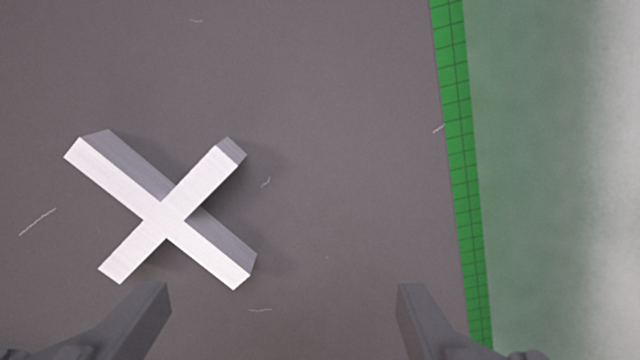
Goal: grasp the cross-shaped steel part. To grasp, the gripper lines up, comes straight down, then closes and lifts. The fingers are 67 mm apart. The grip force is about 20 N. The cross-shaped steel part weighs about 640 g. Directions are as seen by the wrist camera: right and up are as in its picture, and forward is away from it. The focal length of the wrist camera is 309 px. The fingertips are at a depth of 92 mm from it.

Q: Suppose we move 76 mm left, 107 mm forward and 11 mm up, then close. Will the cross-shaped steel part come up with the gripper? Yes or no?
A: Yes

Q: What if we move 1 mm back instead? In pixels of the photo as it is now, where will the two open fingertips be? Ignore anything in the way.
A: [168, 297] and [396, 299]

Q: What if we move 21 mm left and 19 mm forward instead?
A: [137, 277] and [325, 278]

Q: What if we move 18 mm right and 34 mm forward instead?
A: [255, 265] and [420, 266]
